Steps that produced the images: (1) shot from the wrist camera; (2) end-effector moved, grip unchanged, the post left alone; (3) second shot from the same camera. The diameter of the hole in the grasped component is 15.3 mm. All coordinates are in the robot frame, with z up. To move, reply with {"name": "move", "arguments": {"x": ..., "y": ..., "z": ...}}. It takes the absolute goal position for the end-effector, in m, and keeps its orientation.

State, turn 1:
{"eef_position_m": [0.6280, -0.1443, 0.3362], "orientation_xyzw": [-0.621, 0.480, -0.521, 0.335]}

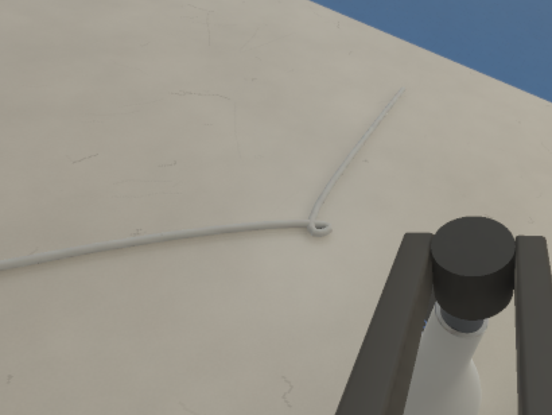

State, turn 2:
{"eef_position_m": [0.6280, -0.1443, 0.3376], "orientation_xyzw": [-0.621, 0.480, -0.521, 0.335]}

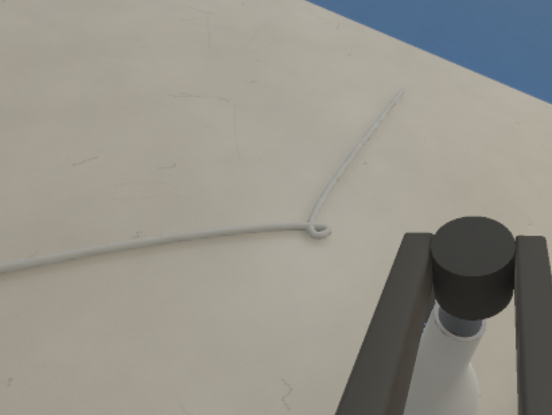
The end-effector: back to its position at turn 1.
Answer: {"name": "move", "arguments": {"x": 0.6280, "y": -0.1443, "z": 0.3362}}
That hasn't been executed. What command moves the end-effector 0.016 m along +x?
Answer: {"name": "move", "arguments": {"x": 0.6440, "y": -0.1443, "z": 0.3376}}
